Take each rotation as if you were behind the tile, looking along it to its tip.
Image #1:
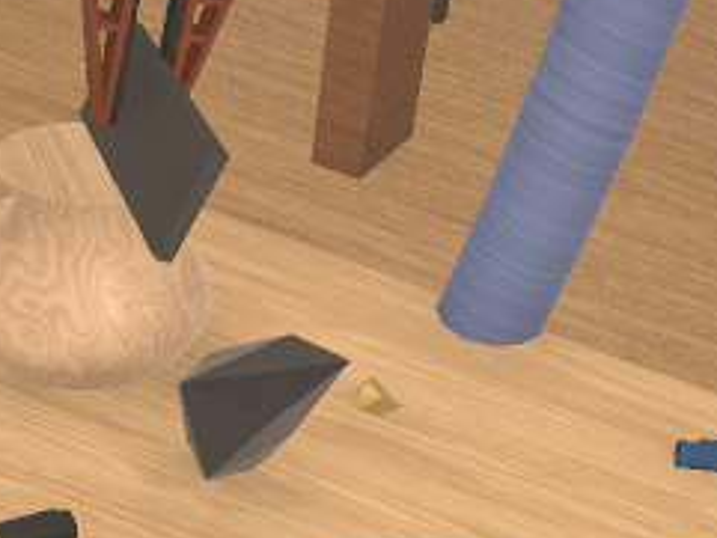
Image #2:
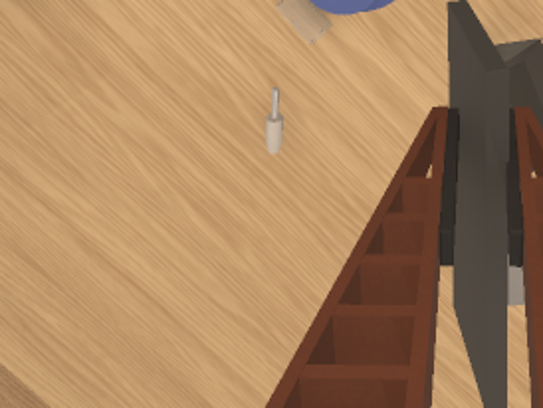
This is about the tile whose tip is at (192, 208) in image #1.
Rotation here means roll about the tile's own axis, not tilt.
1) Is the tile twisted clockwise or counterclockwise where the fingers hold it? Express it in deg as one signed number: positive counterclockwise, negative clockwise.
15
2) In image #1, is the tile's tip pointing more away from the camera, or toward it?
Toward
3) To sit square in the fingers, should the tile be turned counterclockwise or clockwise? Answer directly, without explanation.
Clockwise
